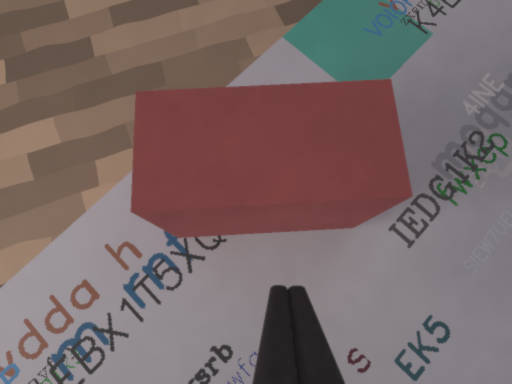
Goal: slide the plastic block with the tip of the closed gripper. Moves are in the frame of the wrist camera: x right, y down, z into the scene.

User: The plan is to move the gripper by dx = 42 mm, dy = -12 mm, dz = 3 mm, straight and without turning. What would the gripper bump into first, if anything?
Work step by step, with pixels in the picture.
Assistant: Path of the gripper's tip: (286, 302) to (415, 262)
Height above the table: 39 mm to 39 mm
Nothing is in the way.
Answer: Nothing

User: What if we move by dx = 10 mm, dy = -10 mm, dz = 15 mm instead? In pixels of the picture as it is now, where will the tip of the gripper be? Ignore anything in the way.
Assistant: (309, 259)

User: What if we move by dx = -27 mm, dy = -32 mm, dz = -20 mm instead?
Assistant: (188, 203)
